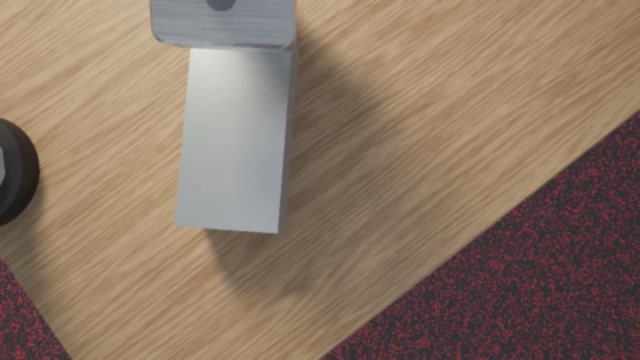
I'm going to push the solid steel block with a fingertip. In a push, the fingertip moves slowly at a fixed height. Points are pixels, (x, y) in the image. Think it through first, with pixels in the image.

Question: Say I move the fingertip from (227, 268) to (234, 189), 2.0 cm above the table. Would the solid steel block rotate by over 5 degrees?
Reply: Center of mass: (244, 120)
Looking along the push, its line passes 0.4 cm left of the center of mass.
That leaves almost no lever to turn it.
Answer: No.
